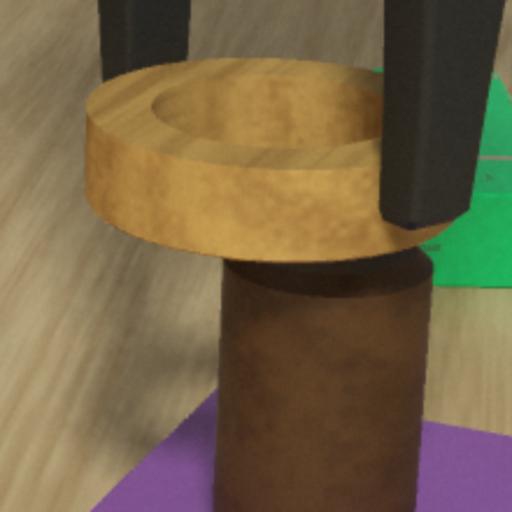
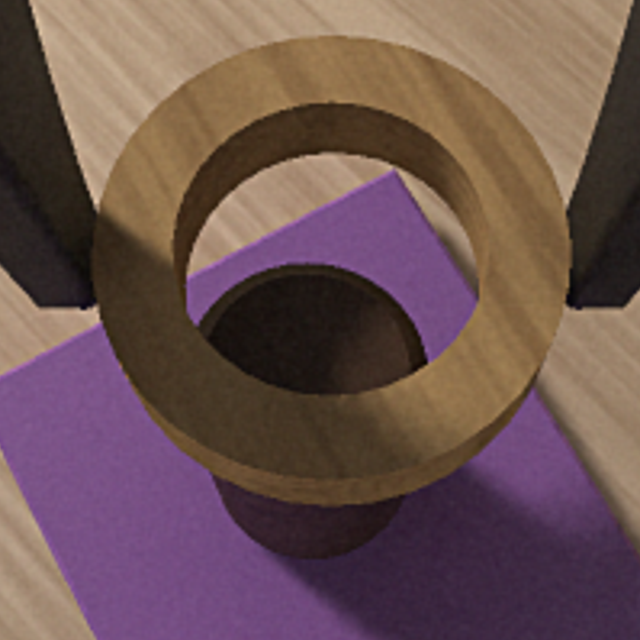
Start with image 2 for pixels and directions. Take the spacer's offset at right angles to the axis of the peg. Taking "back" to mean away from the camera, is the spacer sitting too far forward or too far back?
too far back
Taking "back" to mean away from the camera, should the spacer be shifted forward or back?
forward
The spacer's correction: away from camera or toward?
Toward the camera.
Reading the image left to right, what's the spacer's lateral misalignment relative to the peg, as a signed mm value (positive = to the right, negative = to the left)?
+3.0 mm
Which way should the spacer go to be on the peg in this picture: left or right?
left
